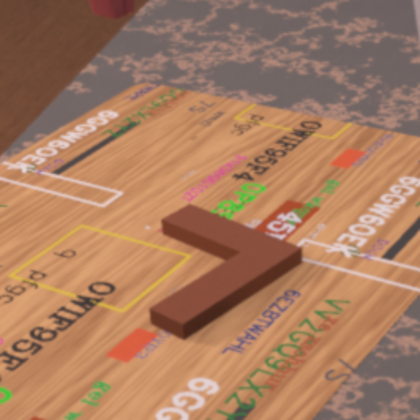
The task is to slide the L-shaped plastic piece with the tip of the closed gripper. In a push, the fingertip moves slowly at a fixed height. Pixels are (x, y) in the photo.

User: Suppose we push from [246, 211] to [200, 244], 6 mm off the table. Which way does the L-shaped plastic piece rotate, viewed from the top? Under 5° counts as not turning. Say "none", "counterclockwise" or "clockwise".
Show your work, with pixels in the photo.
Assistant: In the photo, it goes mostly left.
The center of mass is at [223, 263].
The push's line passes above the center of mass.
Pushing left, above the center of mass, turns it counterclockwise.
Answer: counterclockwise
